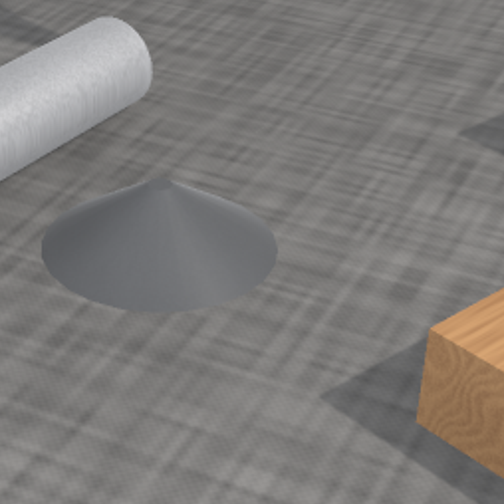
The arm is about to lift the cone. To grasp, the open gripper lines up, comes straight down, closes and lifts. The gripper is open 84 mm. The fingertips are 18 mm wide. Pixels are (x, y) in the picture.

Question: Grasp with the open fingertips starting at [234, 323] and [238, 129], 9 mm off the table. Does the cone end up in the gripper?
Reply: No.
